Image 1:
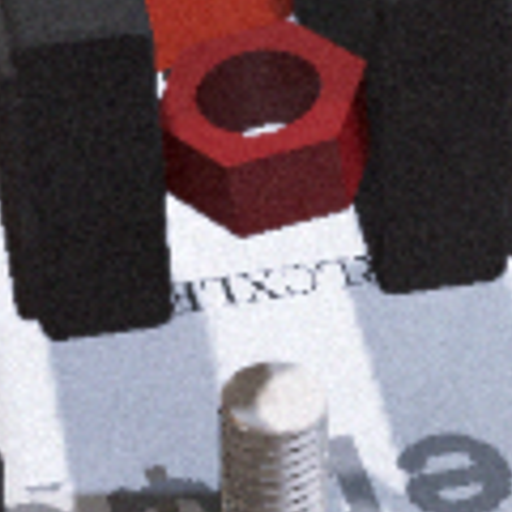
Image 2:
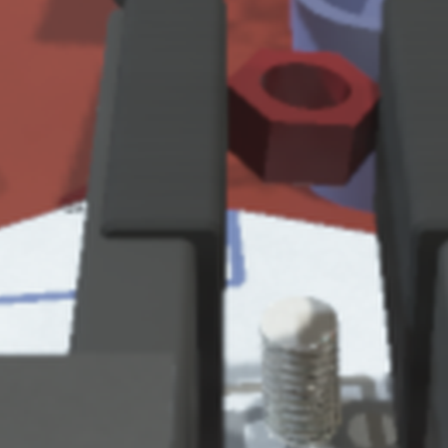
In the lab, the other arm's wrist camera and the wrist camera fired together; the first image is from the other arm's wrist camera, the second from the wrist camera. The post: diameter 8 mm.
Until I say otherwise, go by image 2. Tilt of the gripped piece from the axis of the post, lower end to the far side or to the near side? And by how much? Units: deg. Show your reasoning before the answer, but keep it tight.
Lower end at (296, 148)
10 mm back along its center line: (310, 55)
If it were straight, that would be at (294, 57)
The difference has a component of 3.4 px to the far side
At about 6.0 px/mm, that's 3.4 / 6.0 = 0.6 mm
Its upper end leans asin(0.6 / 10) = 3° that way, so its lower end points to the near side
=> near side, 3°
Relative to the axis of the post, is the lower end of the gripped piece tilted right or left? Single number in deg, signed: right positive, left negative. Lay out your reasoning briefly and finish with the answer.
Lower end at (296, 148)
10 mm back along its center line: (310, 55)
If it were straight, that would be at (294, 57)
The difference has a component of 15.6 px right
At about 11.08 px/mm, that's 15.6 / 11.08 = 1.4 mm
Its upper end leans asin(1.4 / 10) = 8° that way, so its lower end points left
=> -8
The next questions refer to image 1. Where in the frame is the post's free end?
(273, 394)
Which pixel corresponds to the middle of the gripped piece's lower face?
(271, 167)
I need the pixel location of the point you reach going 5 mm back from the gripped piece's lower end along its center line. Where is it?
(261, 111)
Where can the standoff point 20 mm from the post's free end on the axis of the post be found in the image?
(273, 172)
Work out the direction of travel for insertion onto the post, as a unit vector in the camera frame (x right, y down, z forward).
[0.01, 0.76, 0.65]
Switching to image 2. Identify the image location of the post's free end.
(299, 319)
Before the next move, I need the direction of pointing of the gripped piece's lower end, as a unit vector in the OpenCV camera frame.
[-0.11, 0.90, 0.43]
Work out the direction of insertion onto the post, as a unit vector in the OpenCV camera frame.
[0.04, 0.88, 0.48]
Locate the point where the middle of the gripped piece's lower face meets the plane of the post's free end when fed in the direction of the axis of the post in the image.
(301, 319)
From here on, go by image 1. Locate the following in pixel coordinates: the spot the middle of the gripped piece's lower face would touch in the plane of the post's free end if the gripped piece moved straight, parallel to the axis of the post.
(271, 394)
